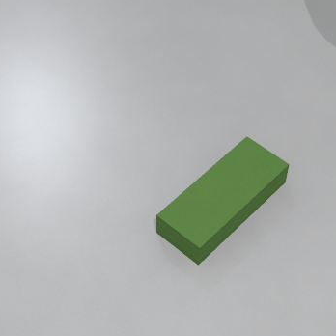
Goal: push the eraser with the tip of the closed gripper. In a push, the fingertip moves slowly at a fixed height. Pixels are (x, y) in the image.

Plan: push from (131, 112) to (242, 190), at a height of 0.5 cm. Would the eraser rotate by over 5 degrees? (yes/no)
yes
